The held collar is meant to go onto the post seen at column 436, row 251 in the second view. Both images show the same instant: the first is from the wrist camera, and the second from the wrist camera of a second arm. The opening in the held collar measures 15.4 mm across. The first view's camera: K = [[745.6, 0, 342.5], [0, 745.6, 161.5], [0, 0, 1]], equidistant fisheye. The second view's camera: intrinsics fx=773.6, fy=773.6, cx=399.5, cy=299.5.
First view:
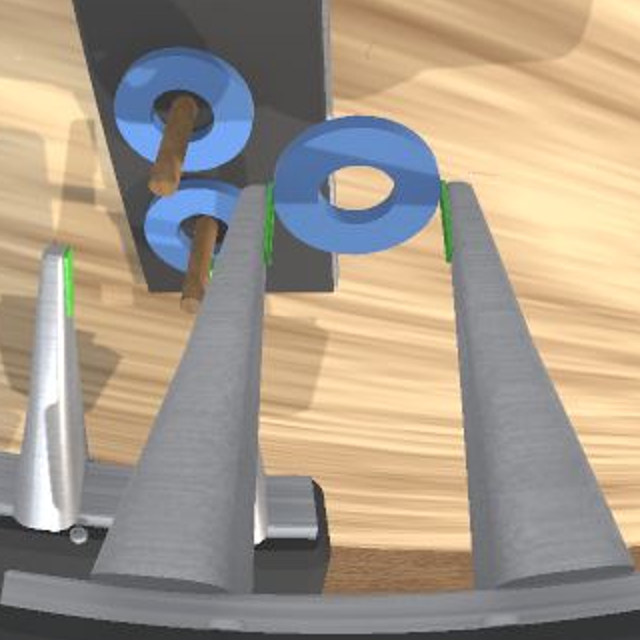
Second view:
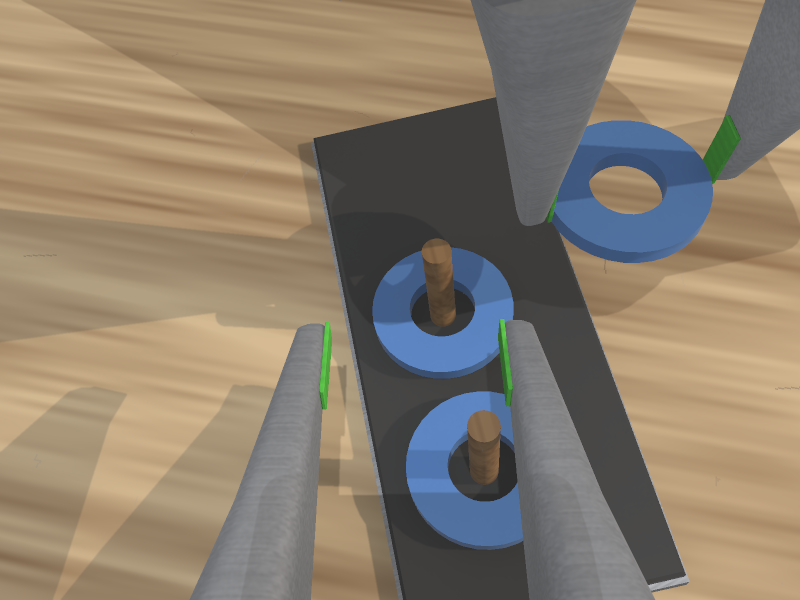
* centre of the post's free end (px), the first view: [162, 186]
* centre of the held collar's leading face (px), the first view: [356, 181]
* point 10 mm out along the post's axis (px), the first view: [154, 219]
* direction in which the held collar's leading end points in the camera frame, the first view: [-0.04, -0.63, 0.78]
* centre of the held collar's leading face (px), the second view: [623, 195]
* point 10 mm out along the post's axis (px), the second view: [433, 223]
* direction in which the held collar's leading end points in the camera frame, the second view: [0.06, 0.48, 0.87]
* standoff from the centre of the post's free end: 1.9 mm
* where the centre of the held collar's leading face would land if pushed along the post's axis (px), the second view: [622, 200]
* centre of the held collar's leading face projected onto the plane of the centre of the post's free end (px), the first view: [356, 175]
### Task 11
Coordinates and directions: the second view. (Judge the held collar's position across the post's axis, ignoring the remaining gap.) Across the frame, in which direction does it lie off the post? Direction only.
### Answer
right
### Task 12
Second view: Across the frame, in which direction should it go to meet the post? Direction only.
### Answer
left
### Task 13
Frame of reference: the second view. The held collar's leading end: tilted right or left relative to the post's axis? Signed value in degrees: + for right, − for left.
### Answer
-1.9
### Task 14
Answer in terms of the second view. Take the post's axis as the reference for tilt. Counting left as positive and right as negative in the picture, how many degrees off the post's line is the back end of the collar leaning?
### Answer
-1.9°
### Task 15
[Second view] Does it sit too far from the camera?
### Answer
Yes.
